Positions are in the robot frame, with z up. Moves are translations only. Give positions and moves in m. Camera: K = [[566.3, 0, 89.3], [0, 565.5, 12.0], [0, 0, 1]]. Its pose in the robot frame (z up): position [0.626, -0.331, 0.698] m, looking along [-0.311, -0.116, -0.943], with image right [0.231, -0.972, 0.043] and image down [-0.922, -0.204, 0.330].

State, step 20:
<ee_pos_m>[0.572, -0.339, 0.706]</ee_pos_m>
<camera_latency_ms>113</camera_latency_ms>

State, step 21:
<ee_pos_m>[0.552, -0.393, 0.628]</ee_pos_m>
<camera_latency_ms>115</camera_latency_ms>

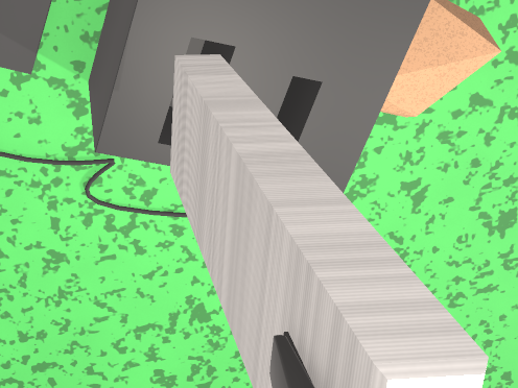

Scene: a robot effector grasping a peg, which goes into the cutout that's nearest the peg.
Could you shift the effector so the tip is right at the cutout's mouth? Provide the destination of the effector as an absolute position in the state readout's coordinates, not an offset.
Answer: [0.551, -0.398, 0.611]
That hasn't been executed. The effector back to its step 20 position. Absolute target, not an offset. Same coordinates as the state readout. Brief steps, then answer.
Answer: Now at [0.552, -0.393, 0.628]
Move by [0.020, 0.054, 0.078]
x: 0.552 + 0.020 = 0.572
y: -0.393 + 0.054 = -0.339
z: 0.628 + 0.078 = 0.706
Final answer: [0.572, -0.339, 0.706]
